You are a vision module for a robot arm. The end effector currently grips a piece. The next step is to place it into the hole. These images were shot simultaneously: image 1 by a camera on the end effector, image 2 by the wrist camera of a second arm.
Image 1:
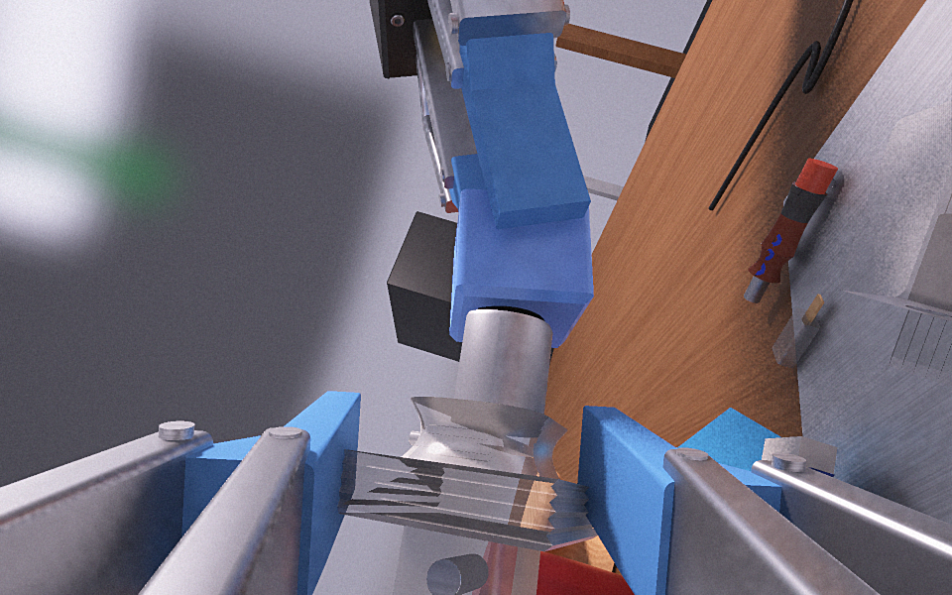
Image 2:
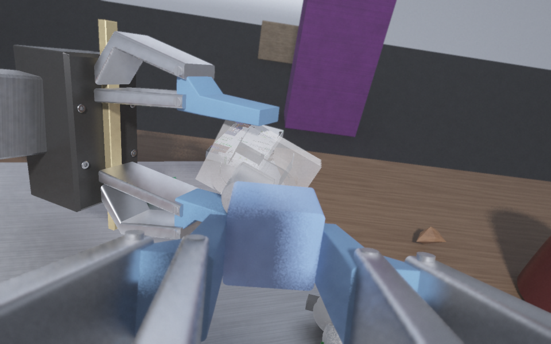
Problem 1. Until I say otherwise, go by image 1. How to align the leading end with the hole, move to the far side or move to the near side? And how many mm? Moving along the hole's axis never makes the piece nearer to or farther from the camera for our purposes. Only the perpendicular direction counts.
Far side, 12 mm
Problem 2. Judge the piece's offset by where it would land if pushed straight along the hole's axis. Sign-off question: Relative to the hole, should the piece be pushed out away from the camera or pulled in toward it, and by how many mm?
Out away from the camera, 12 mm
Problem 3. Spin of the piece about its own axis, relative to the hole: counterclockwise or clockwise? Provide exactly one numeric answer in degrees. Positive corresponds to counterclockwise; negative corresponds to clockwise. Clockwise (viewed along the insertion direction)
23
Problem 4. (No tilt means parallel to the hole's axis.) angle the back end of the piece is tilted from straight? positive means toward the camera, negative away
-7°
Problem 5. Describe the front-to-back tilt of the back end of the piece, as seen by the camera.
Leaning away from the camera
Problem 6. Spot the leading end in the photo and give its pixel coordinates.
[505, 323]
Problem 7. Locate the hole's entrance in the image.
[500, 323]
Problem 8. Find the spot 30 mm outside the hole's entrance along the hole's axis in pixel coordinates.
[498, 444]
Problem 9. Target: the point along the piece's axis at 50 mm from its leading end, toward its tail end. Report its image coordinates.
[475, 557]
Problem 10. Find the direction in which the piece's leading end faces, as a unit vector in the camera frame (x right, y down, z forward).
[0.14, -0.95, 0.29]
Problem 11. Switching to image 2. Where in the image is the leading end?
[244, 201]
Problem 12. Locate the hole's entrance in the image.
[272, 209]
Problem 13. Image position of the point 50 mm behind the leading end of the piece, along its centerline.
[261, 161]
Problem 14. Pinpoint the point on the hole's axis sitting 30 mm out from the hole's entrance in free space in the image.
[270, 185]
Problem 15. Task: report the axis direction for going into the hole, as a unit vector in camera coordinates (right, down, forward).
[0.03, 0.31, -0.95]
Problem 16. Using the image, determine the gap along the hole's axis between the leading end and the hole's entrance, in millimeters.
5 mm
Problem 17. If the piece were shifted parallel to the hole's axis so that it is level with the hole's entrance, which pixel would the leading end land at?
[243, 206]
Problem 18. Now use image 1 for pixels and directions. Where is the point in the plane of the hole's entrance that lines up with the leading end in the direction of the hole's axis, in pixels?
[505, 304]
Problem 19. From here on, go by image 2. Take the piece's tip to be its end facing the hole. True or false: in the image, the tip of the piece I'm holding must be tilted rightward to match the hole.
True
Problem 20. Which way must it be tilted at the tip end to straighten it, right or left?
right
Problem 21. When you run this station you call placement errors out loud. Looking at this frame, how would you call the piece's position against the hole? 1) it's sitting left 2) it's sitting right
1
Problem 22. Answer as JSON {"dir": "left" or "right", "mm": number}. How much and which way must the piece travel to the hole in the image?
{"dir": "right", "mm": 12}
